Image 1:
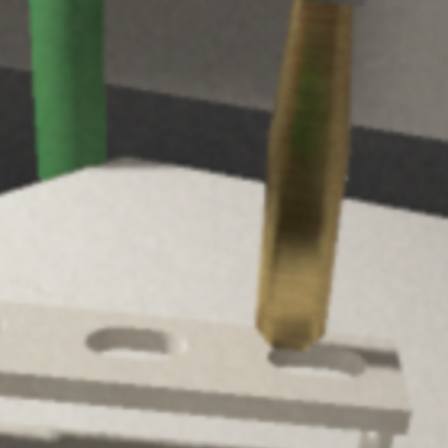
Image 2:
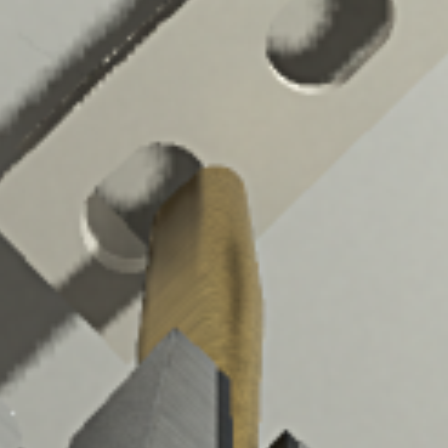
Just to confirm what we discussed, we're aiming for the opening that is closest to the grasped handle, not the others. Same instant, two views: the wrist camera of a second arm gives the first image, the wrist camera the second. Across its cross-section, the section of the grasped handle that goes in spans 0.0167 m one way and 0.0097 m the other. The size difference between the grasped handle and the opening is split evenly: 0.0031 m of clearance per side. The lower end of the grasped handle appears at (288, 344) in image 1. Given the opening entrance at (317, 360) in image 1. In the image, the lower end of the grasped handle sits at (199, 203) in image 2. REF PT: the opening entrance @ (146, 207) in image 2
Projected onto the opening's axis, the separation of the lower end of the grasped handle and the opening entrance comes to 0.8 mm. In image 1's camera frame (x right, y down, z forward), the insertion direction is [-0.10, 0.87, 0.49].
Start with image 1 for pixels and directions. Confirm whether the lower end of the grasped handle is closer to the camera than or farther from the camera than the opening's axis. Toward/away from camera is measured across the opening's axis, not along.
Farther
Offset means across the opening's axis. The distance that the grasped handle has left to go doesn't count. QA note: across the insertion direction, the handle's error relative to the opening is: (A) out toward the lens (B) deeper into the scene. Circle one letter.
B
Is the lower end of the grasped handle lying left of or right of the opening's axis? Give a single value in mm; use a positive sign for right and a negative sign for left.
-7.0
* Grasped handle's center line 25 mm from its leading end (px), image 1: (299, 240)
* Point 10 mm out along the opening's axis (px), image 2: (141, 229)
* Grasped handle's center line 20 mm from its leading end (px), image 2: (199, 250)
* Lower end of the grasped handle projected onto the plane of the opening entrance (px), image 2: (199, 202)
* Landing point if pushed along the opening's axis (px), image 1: (288, 347)
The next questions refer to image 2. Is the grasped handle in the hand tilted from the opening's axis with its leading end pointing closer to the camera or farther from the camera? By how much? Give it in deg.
0°
